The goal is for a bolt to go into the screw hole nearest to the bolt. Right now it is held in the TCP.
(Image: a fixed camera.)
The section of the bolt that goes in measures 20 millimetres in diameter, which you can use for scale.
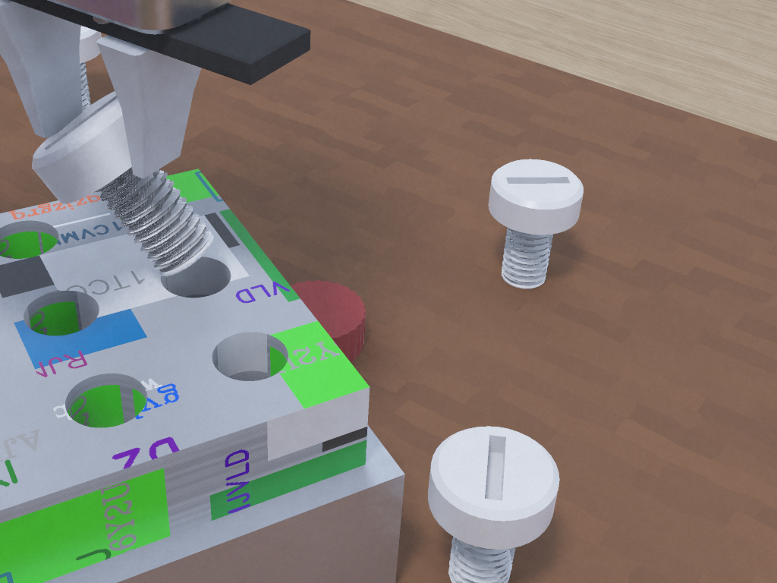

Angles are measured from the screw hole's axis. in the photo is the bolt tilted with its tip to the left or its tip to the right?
right

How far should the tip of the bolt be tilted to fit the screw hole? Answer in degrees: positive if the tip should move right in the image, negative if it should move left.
-32°

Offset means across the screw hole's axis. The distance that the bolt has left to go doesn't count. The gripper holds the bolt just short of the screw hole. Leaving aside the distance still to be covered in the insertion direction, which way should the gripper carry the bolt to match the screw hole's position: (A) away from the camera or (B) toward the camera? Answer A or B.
A

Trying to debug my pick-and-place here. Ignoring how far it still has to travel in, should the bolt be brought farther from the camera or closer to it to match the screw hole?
Farther

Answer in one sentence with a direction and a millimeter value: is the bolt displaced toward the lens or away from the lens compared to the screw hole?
It is displaced 3.8 mm toward the lens.

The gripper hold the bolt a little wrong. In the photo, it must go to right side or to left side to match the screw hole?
Right side

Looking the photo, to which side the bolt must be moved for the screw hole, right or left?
Right

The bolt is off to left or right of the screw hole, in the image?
Left

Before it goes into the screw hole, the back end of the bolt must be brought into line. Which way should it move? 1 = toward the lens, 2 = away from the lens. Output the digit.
1

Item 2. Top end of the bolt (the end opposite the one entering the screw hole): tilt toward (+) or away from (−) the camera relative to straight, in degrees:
-15°
